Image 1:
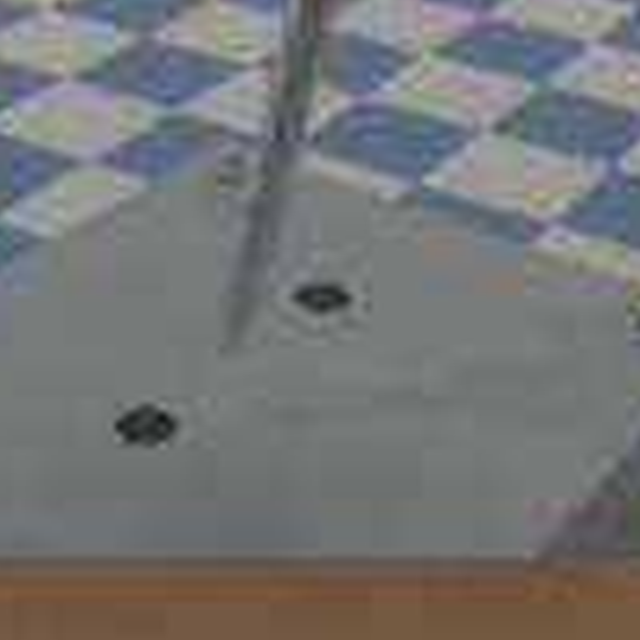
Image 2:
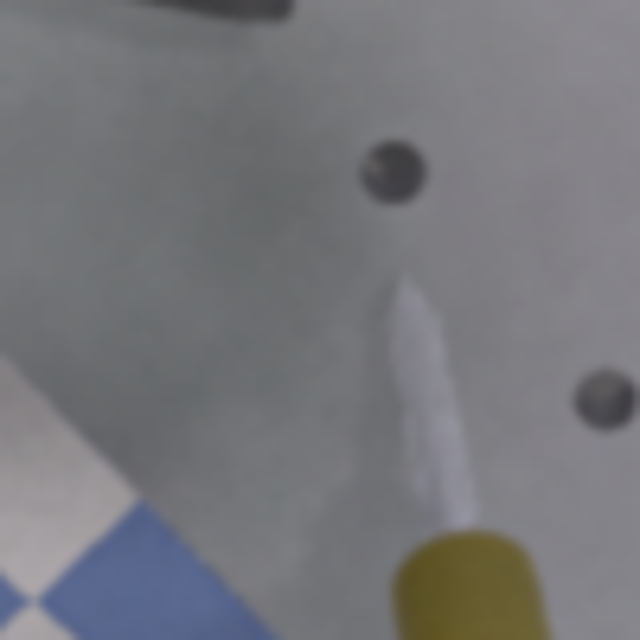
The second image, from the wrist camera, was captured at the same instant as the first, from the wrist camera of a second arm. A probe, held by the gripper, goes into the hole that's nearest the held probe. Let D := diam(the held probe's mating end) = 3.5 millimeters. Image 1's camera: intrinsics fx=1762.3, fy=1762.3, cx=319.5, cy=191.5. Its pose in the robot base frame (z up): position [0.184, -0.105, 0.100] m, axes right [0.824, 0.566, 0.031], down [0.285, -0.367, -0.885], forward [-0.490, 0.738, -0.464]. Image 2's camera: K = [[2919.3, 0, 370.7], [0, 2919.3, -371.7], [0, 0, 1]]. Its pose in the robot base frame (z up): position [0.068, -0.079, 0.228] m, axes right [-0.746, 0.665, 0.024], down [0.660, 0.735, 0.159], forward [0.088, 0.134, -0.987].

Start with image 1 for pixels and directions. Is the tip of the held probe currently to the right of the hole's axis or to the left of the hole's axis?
right
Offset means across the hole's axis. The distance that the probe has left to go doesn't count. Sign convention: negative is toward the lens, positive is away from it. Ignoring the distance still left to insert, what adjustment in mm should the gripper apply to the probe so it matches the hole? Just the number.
-1.7
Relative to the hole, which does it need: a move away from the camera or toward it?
toward
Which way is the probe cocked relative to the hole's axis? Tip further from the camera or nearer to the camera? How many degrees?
nearer, 7°
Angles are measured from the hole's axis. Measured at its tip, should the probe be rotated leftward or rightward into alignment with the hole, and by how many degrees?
Rightward, 12°
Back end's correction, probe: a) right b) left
b
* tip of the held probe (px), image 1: [225, 355]
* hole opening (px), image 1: [146, 426]
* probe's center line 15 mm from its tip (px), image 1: [270, 175]
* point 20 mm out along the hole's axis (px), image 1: [142, 194]
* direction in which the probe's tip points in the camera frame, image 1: [-0.24, 0.91, 0.33]
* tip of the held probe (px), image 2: [404, 280]
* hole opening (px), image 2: [393, 173]
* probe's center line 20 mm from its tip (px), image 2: [439, 458]
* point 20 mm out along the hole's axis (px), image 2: [403, 275]
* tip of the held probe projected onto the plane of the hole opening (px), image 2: [402, 254]
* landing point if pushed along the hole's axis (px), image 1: [225, 412]
